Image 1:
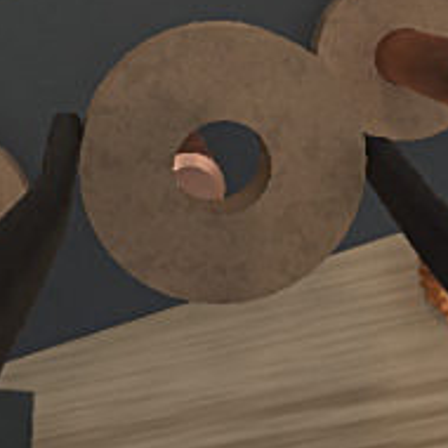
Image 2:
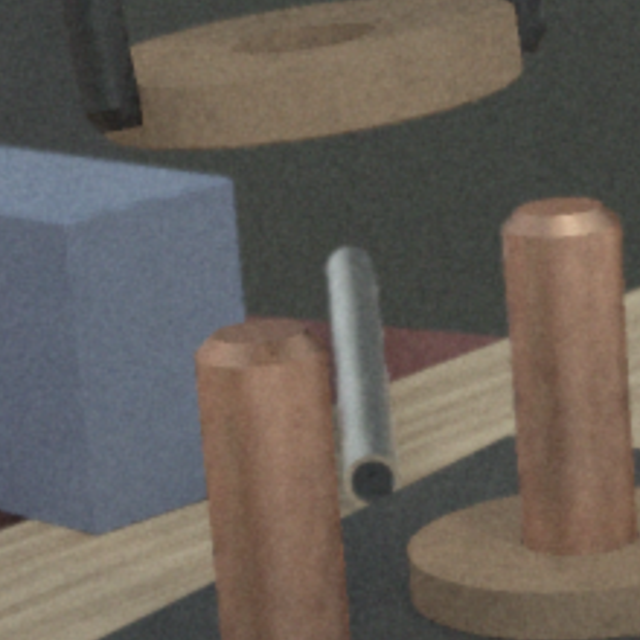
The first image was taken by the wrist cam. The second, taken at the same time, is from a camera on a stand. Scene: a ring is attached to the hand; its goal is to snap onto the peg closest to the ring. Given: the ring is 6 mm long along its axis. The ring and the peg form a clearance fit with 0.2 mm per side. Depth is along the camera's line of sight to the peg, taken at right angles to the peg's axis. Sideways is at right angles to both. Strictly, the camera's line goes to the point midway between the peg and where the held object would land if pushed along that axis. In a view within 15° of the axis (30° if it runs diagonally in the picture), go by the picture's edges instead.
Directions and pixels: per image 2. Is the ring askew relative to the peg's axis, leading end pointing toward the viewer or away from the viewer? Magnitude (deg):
0 degrees

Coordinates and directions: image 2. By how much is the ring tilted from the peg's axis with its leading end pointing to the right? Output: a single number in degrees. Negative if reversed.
4

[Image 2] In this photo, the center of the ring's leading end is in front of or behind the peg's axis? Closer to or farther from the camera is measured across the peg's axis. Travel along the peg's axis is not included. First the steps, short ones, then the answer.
Image 2: leading end at (312, 99), peg at (258, 331)
Image 1: leading end at (214, 155), peg at (190, 190)
Let g be the gap along the axis, d the offset away from image 2's camera, and s the offset to the right in image 2
s ≈ 7.5 mm
In image 2 it looks 22.2 mm out along the axis: 0.97 g + 0.24 d = 22.2
In image 1 it looks 5.3 mm across the axis (right is positive): -0.81 d - 0.59 s = 5.3
Solving: g = 25.9 mm, d = -12.0 mm
=> in front

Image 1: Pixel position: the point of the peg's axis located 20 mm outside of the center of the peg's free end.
(205, 230)

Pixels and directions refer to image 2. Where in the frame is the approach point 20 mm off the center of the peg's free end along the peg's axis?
(241, 141)

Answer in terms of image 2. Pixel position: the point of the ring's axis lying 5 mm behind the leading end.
(305, 49)

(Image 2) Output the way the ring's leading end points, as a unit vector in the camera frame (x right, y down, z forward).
[0.15, 0.94, 0.32]

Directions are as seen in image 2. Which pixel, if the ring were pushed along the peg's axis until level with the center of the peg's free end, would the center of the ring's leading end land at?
(333, 353)

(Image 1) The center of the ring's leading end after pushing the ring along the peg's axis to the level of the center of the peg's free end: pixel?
(193, 118)

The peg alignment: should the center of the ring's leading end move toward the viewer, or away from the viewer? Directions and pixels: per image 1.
away

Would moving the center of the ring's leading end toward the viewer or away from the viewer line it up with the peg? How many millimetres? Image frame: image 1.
12.8 mm away

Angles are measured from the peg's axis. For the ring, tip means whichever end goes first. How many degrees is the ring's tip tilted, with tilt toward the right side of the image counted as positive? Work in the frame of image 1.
-2°
